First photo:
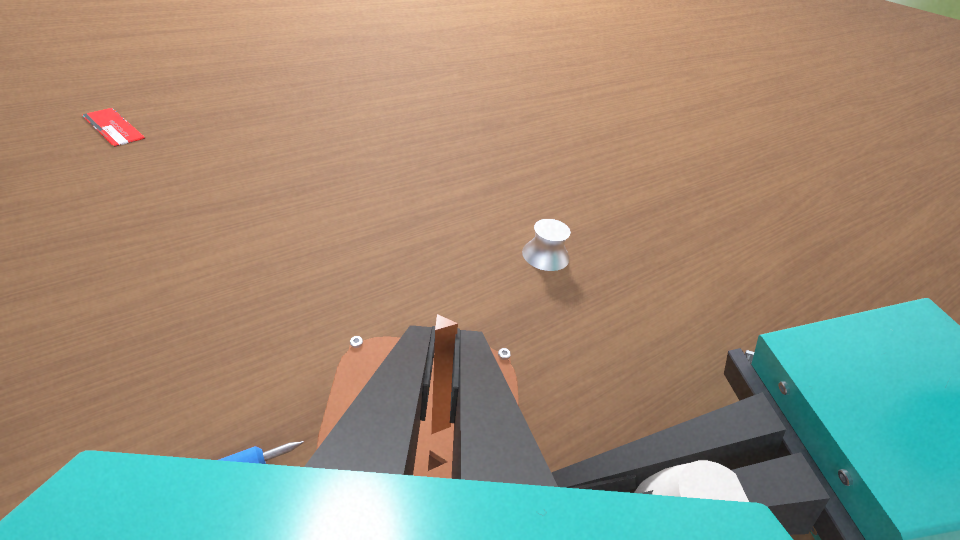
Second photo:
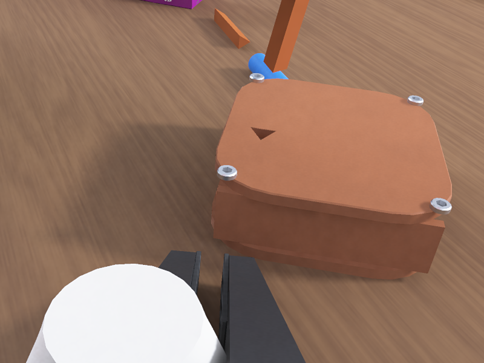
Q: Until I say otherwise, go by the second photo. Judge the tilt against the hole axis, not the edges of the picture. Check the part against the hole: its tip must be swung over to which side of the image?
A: Right
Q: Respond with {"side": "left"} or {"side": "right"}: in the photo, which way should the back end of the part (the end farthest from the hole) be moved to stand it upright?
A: {"side": "left"}
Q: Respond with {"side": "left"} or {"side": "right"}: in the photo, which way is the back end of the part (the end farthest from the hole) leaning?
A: {"side": "right"}
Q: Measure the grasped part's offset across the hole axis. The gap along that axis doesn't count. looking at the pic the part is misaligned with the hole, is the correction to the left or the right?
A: to the left
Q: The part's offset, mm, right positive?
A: 1.1 mm
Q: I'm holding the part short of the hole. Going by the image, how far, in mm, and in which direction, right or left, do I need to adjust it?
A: 1.1 mm, left
